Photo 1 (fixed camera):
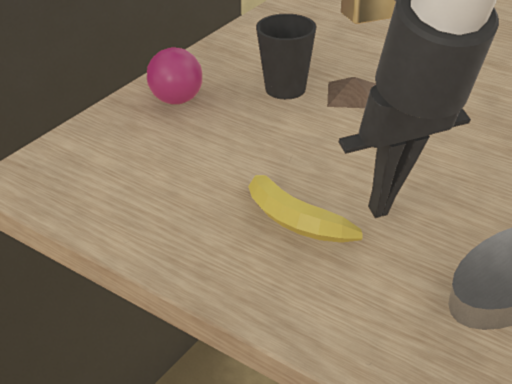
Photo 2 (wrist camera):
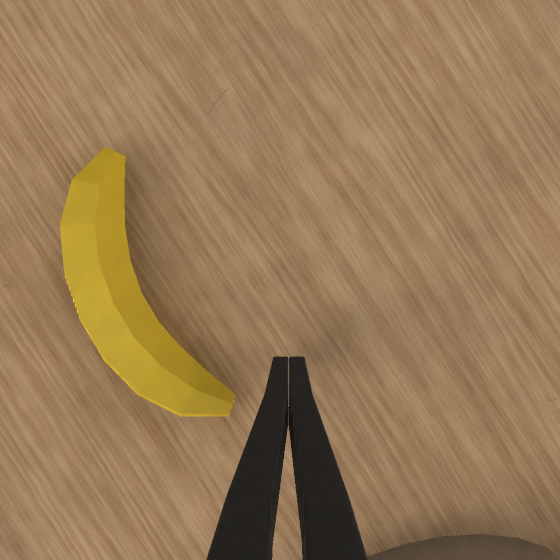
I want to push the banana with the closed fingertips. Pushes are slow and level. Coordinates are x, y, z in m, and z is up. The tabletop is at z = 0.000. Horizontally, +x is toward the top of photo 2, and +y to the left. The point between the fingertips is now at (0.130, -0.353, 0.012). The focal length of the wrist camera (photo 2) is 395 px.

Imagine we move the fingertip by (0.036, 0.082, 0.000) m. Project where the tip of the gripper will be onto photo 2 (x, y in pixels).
(104, 292)

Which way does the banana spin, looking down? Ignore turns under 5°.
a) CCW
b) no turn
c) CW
c
